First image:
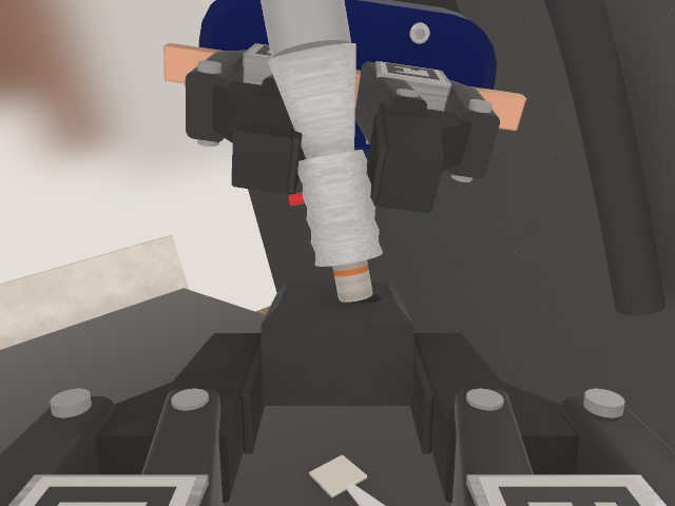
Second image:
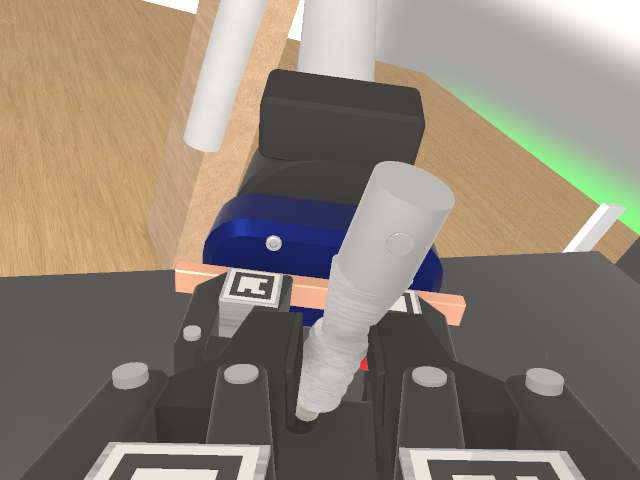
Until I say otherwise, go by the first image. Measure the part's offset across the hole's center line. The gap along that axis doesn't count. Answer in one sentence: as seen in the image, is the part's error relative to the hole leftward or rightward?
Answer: Its error is leftward.

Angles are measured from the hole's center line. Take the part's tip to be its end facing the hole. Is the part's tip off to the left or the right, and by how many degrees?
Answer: The right, 10°

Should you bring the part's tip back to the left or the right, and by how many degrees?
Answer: The left, 10°

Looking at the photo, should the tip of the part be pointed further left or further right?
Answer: It should be pointed further left.

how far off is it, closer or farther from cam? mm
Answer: closer, 2.1 mm
